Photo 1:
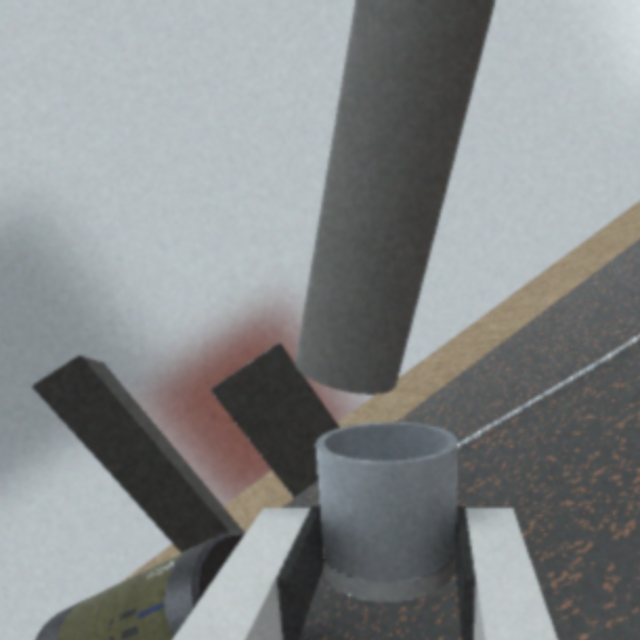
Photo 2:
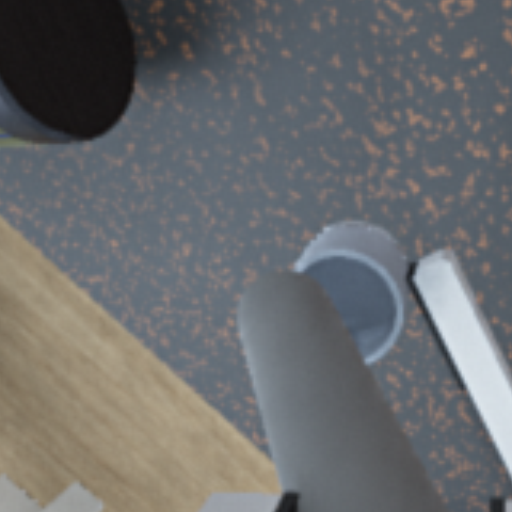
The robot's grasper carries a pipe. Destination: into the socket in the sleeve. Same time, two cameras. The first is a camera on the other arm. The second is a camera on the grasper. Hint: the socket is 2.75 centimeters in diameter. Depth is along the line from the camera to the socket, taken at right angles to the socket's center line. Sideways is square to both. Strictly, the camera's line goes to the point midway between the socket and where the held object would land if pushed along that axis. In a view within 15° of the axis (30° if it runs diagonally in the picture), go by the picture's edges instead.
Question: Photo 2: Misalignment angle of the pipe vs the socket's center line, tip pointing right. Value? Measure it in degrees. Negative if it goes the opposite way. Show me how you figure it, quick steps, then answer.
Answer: Tip at (285, 317)
50 mm back along its center line: (318, 398)
If it were straight, that would be at (238, 398)
The difference has a component of 71.8 px right
At about 5.29 px/mm, that's 71.8 / 5.29 = 13.6 mm
Its rear end leans asin(13.6 / 50) = 16° that way, so its tip points left
Answer: -16
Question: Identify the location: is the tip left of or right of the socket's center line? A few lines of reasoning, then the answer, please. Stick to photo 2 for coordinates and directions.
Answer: Tip at (285, 317), socket at (341, 310)
Gap along the axis ≈ 13.7 mm
Pushed straight in, it lands at (295, 299)
Its miss has a component of 46.1 px left
Scale that way ≈ 4.08 px/mm
Offset = 46.1 / 4.08 = 11.3 mm
Answer: Left
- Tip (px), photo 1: (346, 371)
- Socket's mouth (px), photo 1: (387, 440)
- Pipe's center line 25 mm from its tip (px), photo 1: (371, 257)
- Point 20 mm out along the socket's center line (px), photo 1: (384, 348)
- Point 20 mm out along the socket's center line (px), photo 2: (330, 337)
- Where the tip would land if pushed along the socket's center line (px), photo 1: (349, 431)
